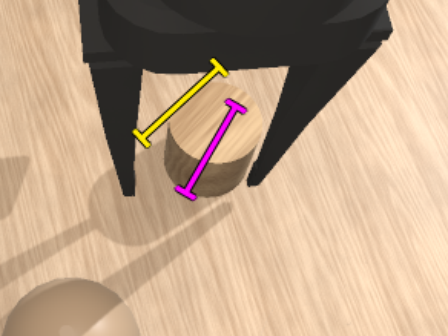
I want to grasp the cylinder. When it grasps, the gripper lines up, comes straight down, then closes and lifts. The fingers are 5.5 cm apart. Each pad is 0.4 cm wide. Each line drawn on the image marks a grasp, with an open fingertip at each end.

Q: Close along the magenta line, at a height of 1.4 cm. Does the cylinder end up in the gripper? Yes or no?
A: Yes
